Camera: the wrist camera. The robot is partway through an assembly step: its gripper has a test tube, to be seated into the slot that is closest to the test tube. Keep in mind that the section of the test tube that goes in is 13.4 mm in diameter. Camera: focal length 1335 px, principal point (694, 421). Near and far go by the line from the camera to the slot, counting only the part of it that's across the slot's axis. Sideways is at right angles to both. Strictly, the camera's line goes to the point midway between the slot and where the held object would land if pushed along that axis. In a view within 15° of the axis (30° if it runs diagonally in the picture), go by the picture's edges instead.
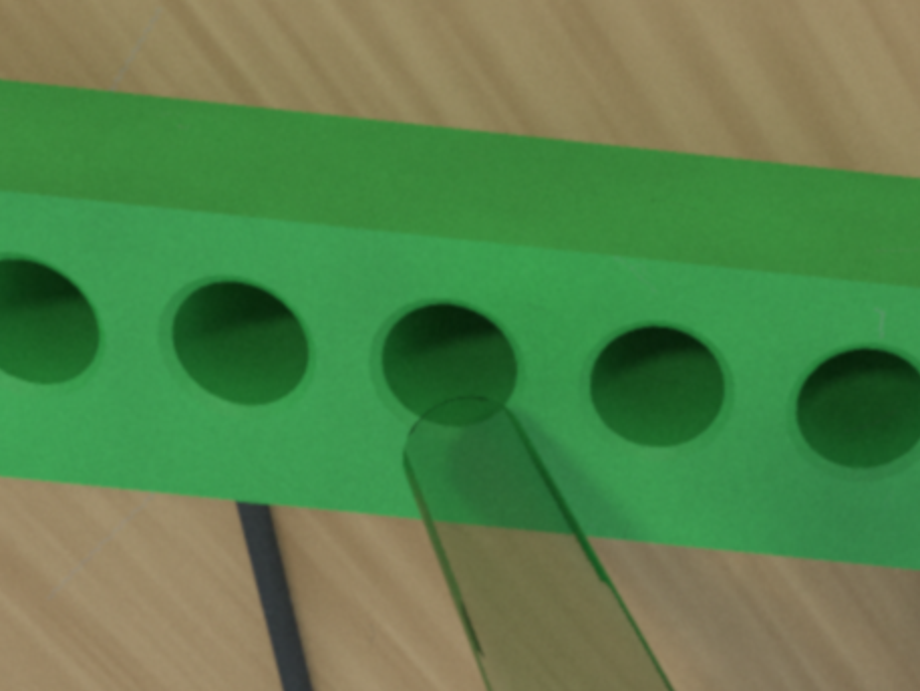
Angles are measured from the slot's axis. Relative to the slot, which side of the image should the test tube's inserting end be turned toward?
Right

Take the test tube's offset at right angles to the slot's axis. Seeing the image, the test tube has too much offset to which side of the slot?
The right

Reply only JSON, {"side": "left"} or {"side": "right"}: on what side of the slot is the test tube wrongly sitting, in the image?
{"side": "right"}

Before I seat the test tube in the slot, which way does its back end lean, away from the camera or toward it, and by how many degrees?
Toward the camera, by 10.4 degrees.

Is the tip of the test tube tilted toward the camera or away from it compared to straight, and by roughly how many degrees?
Away from the camera, 10.4°

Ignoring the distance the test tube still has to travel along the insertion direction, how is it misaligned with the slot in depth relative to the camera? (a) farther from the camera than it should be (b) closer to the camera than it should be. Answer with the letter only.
a

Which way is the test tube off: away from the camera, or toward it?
away
